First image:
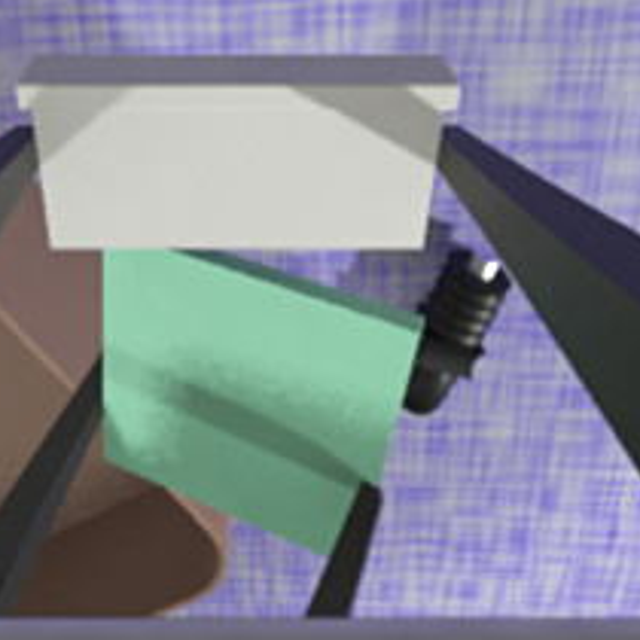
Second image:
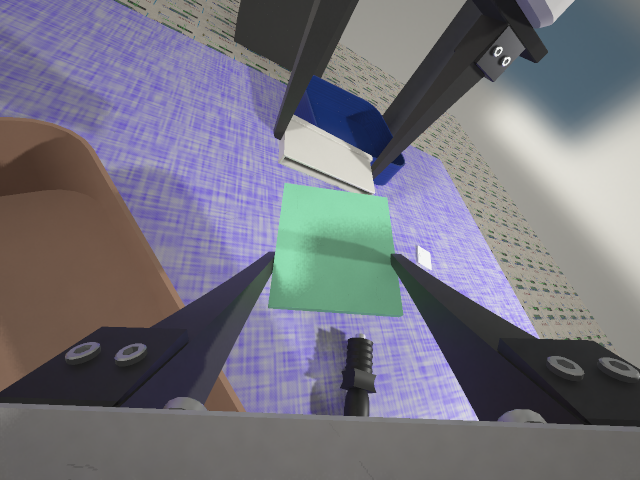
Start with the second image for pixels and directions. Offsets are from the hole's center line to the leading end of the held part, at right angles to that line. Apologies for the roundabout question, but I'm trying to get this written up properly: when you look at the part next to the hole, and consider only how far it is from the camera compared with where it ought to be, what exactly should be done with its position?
Move it closer to the camera
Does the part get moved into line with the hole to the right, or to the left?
left
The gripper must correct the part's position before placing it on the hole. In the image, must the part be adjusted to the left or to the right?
To the left
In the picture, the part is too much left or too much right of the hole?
Too much right
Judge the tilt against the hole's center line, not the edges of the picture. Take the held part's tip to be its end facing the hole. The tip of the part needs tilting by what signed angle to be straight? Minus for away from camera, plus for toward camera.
+3°
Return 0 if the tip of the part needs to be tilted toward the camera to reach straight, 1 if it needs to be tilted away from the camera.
0
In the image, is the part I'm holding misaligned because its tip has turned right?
Yes
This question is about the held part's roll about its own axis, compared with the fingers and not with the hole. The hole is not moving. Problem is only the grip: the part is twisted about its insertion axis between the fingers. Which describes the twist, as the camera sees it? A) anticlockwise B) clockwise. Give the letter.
B
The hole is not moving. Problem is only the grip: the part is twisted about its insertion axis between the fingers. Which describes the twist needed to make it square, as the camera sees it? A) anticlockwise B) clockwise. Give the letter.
A
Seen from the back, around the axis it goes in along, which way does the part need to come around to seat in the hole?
Clockwise
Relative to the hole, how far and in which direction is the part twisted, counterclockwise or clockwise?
It's twisted 22° counterclockwise.
